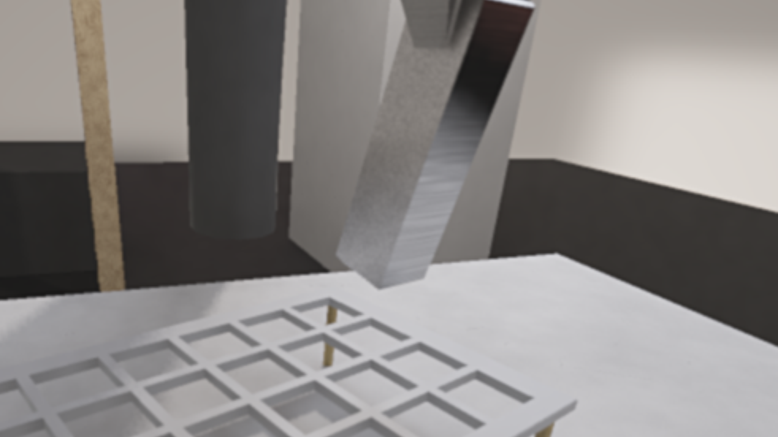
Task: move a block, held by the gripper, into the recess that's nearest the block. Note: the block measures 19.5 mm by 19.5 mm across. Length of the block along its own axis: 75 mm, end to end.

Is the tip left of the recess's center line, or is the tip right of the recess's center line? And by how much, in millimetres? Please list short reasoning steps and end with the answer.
Tip at (379, 269), recess at (371, 381)
Gap along the axis ≈ 39.8 mm
Pushed straight in, it lands at (365, 382)
Its miss has a component of 5.6 px left
Scale that way ≈ 3.02 px/mm
Offset = 5.6 / 3.02 = 1.9 mm
Answer: left, 1.9 mm

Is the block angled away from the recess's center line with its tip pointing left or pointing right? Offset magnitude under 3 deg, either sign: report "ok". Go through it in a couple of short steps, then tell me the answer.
Tip at (379, 269)
50 mm back along its center line: (438, 100)
If it were straight, that would be at (401, 89)
The difference has a component of 38.1 px right
At about 3.92 px/mm, that's 38.1 / 3.92 = 9.7 mm
Its rear end leans asin(9.7 / 50) = 11° that way, so its tip points left
Answer: left

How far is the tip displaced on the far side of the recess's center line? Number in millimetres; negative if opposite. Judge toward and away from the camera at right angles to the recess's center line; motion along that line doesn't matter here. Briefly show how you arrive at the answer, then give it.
Tip at (379, 269), recess at (371, 381)
Gap along the axis ≈ 39.8 mm
Pushed straight in, it lands at (365, 382)
Its miss has a component of 2.3 px toward the camera
Scale that way ≈ 1.49 px/mm
Offset = 2.3 / 1.49 = 1.5 mm
Answer: -1.5

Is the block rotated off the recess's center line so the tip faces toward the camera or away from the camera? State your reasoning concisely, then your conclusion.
If it were straight, the block would be seen about 71° from end-on
It's seen about 63° from end-on
Its rear end leans 71 - 63 = 8° toward the camera, so its tip points away from the camera
Answer: away
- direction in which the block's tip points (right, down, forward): [-0.22, 0.78, 0.58]
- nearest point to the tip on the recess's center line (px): (385, 268)
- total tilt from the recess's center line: 14 deg
